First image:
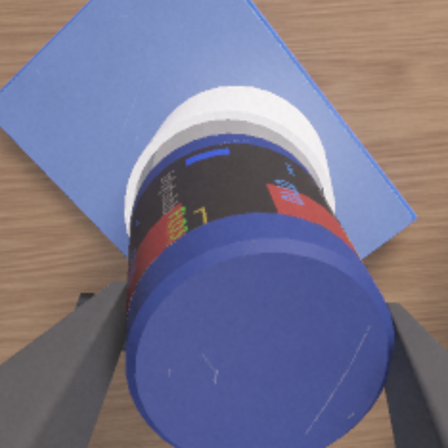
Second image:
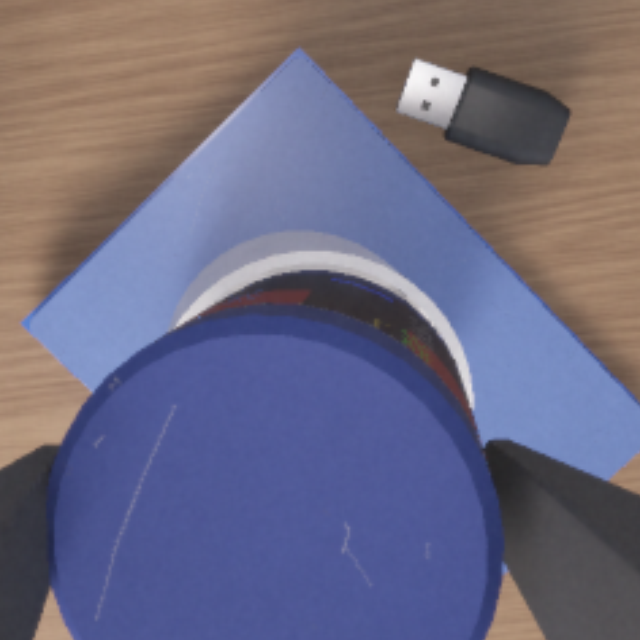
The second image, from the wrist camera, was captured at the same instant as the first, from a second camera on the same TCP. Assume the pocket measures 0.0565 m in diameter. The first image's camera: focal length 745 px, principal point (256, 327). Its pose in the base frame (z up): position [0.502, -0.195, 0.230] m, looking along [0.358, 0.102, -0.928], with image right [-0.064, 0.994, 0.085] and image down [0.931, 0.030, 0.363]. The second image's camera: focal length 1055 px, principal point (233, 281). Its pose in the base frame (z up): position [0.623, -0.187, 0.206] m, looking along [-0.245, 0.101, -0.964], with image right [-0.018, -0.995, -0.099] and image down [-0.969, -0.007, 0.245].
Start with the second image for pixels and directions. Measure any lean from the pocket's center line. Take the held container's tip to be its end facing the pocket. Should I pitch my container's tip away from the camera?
No.

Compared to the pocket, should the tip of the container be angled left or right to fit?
Left.

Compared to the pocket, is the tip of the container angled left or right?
Right.
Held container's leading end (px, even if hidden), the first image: (228, 228)
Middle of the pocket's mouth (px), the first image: (229, 218)
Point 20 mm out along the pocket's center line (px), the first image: (224, 242)
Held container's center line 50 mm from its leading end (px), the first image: (250, 315)
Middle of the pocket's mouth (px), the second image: (312, 409)
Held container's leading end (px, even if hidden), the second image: (315, 417)
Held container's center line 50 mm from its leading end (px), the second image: (284, 496)
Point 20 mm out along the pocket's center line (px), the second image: (322, 440)
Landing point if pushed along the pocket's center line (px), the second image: (311, 407)
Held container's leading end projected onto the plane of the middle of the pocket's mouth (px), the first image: (229, 219)

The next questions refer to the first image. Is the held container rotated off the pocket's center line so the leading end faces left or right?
Left

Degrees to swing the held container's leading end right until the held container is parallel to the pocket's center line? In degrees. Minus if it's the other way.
10
